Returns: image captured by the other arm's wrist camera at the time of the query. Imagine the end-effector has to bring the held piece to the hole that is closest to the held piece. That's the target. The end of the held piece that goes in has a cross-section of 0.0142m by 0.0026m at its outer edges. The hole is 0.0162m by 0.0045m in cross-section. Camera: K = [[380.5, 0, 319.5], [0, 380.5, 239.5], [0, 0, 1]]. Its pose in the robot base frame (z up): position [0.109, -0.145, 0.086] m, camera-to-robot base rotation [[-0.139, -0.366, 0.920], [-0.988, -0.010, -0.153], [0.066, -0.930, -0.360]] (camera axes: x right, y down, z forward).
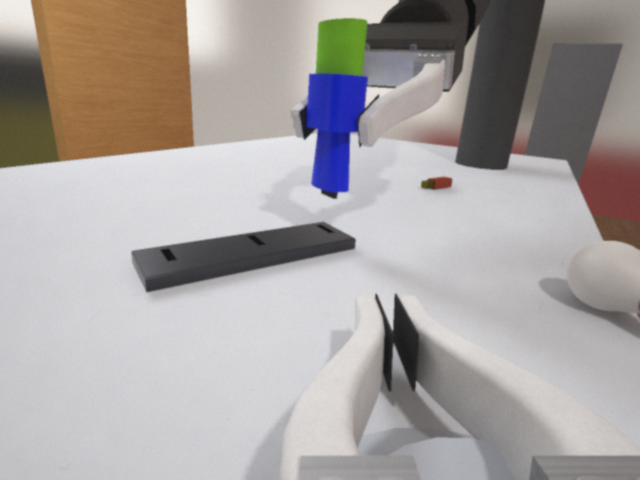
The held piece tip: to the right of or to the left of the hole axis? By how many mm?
1 mm right

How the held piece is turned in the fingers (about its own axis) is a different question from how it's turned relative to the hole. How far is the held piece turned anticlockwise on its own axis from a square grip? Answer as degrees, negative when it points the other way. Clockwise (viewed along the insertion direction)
-28

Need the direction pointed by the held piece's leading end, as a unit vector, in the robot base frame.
[0.01, 0.00, -1.00]

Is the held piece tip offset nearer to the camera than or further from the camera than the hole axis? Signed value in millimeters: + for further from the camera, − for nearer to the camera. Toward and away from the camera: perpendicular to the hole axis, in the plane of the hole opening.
-2
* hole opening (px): (325, 228)
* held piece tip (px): (328, 196)
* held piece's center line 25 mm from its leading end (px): (331, 154)
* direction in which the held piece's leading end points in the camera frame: [-0.06, 0.93, 0.37]
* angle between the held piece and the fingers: 67 degrees
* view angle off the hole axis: 71 degrees
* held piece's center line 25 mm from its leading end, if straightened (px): (332, 154)
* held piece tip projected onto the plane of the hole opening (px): (326, 230)
